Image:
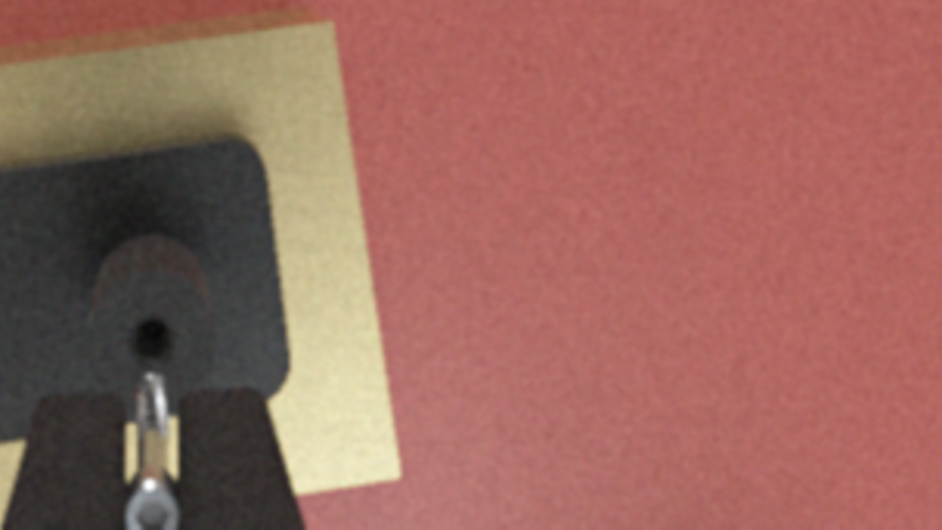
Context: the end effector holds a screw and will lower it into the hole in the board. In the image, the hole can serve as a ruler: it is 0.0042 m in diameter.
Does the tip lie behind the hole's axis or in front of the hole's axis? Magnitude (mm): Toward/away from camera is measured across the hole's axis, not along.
In front, 0.3 mm

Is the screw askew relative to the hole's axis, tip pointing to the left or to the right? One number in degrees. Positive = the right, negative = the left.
0

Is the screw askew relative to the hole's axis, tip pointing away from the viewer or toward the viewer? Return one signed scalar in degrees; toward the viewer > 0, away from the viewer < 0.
+2

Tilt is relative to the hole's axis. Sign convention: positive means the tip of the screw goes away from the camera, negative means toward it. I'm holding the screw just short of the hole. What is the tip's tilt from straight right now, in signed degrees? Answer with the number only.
-2

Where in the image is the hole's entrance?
x=151, y=341

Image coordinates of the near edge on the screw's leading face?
x=152, y=373

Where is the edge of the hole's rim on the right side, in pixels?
x=170, y=340

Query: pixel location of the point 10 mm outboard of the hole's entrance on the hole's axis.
x=152, y=377

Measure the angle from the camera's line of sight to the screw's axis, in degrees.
22 deg

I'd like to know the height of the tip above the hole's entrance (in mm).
14.0 mm

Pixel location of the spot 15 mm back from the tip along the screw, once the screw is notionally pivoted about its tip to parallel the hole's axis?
x=153, y=461

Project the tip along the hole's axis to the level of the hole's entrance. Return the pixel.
x=151, y=338
